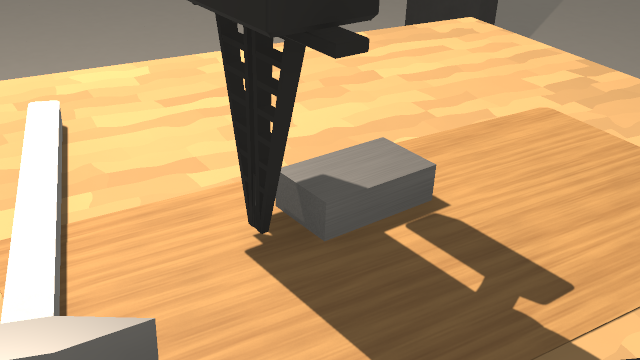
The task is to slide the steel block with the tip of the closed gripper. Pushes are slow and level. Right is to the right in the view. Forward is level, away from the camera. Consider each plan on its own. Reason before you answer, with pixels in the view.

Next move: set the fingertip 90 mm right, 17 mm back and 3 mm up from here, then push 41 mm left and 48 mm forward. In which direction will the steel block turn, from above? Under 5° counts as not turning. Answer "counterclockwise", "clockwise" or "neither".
Center of mass: (356, 185)
Path: (435, 245) to (350, 197)
Looking along the push, its line passes 9 mm left of the center of mass.
Pushing on the left turns it clockwise.
Answer: clockwise

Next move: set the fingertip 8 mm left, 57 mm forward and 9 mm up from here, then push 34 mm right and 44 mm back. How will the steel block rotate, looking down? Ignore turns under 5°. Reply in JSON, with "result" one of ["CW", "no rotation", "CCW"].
Center of mass: (356, 185)
Path: (251, 164) to (308, 202)
Looking along the push, its line passes 39 mm right of the center of mass.
Pushing on the right turns it counterclockwise.
Answer: {"result": "CCW"}
